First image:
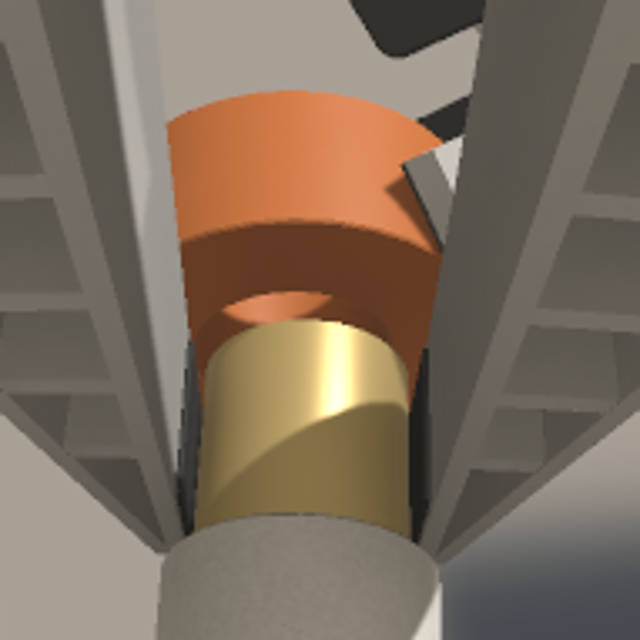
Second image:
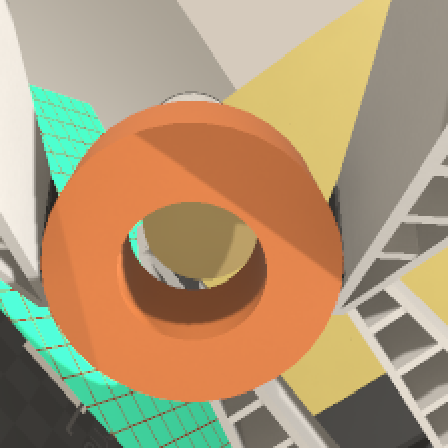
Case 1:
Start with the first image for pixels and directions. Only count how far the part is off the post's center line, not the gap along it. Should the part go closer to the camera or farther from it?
Closer
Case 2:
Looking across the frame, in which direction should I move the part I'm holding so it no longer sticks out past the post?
To the right.
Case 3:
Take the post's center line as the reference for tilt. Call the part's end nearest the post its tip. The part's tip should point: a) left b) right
a
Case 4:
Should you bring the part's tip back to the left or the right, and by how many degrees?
The left, 3°
